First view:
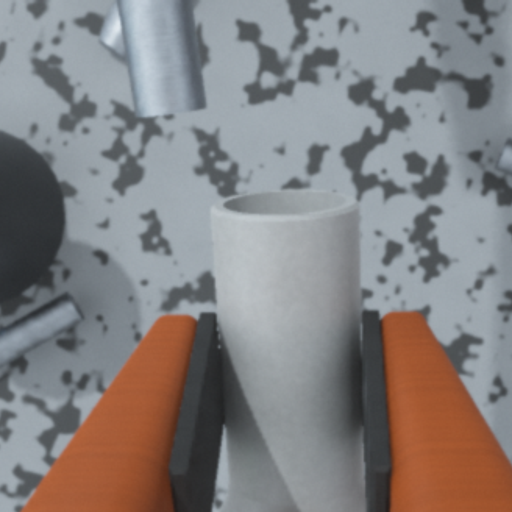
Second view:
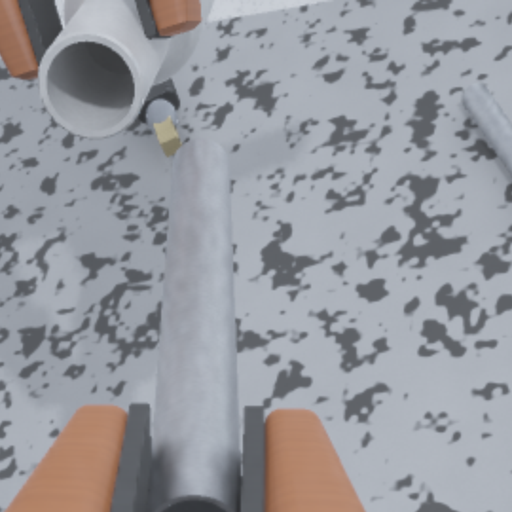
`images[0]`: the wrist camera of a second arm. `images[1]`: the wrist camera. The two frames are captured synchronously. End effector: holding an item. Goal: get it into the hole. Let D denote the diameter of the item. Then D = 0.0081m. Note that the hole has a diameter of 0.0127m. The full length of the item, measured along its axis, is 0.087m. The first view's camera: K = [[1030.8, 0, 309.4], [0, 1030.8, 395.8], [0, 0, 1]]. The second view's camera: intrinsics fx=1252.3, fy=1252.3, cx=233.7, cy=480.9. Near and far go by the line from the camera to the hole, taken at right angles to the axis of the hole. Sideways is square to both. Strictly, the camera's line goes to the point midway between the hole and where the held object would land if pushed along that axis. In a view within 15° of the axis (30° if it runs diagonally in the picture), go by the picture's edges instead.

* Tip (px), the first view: (171,112)
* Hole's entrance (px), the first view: (285,202)
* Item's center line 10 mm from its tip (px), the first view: (157,18)
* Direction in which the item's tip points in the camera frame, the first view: [0.11, 0.94, 0.32]
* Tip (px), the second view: (201,166)
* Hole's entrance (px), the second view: (90,87)
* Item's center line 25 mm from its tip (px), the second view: (199,237)
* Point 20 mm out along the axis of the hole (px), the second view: (64,131)
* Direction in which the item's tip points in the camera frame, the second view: [-0.02, -0.56, 0.83]
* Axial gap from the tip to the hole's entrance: 8 mm
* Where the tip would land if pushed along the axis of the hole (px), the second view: (206,148)
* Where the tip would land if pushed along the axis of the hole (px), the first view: (177,184)
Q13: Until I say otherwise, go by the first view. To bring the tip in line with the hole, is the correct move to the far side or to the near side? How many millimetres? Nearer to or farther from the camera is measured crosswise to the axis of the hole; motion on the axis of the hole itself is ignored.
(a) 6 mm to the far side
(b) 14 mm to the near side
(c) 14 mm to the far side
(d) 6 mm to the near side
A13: b
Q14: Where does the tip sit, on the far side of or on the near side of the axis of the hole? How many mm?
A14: 14 mm to the far side
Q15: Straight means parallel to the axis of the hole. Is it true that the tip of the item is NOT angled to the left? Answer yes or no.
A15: yes
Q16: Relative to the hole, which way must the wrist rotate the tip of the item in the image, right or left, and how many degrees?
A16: Left, 4.5 degrees
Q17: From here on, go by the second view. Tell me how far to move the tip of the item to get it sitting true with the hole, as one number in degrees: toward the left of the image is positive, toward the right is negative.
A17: -4.9°
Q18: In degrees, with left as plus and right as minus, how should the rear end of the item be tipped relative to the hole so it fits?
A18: +4.9°
